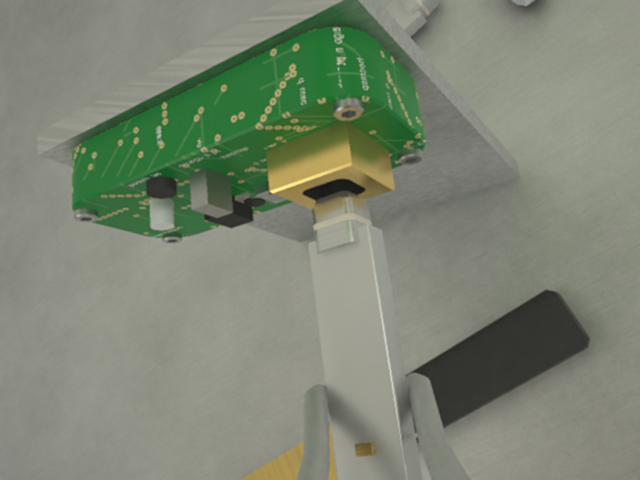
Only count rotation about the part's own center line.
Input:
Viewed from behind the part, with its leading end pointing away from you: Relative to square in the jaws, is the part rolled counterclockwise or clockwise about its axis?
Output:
counterclockwise

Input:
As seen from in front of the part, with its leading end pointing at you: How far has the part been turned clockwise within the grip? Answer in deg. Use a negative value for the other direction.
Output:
29

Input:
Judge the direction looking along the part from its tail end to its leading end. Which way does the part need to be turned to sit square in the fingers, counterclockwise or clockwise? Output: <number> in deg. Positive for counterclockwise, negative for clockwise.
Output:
-29
